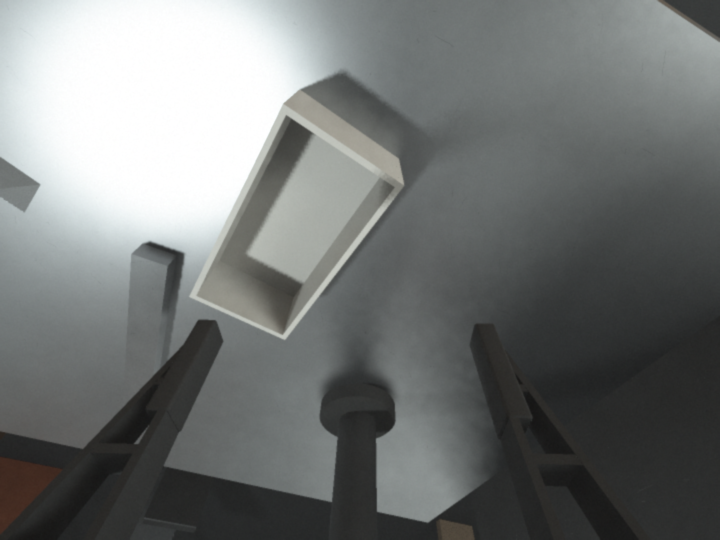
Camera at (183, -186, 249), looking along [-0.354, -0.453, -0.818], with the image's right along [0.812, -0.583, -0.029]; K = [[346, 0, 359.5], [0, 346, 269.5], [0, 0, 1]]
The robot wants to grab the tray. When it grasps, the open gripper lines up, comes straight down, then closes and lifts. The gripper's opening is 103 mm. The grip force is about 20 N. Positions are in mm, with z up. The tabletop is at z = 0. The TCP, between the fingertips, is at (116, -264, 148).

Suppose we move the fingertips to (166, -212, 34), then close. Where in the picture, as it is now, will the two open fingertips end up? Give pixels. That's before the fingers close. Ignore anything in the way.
(281, 96) and (464, 95)

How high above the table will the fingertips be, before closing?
34 mm

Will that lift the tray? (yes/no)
no

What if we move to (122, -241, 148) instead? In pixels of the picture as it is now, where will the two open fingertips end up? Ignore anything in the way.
(183, 288) and (458, 291)

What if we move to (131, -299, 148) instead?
(303, 363) and (538, 368)
